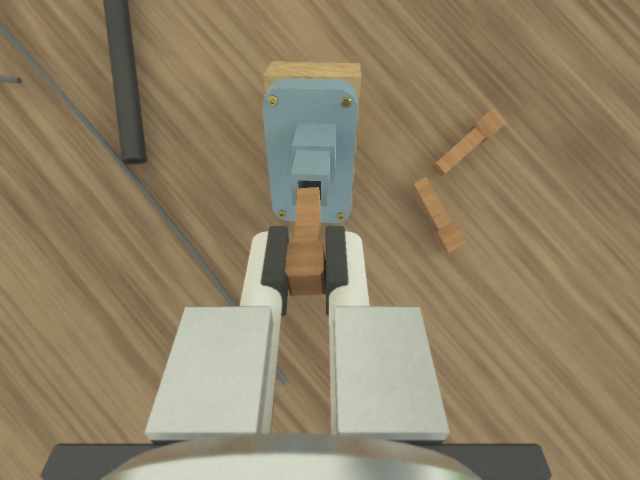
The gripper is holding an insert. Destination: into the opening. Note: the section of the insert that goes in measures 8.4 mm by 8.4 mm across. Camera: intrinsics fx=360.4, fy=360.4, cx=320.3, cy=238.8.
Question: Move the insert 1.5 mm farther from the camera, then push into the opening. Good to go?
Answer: No. That move goes the wrong way. Tilt the insert's rear end 4° left and 4° closer to the camera, pivoting on its tip. Roll it 5° clockwise, as seen from its rear end. Move the insert 1.5 mm closer to the camera. Then push it straight in.
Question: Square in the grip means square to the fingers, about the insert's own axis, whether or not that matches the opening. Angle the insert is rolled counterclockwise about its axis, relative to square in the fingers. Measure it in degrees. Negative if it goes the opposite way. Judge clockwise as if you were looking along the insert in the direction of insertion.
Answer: 5
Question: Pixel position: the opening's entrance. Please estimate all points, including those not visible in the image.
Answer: (309, 190)
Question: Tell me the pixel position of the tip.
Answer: (309, 195)
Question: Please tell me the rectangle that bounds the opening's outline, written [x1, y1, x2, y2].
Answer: [298, 180, 320, 200]
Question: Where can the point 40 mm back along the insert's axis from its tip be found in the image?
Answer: (306, 271)
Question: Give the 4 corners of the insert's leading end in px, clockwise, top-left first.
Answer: (297, 187), (318, 186), (320, 203), (300, 204)
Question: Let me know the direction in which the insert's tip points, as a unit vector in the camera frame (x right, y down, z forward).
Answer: [0.00, -0.70, 0.72]
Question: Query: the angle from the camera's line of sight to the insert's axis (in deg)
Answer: 37°
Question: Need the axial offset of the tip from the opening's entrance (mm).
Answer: 1.4 mm
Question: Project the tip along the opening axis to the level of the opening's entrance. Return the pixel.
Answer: (309, 193)
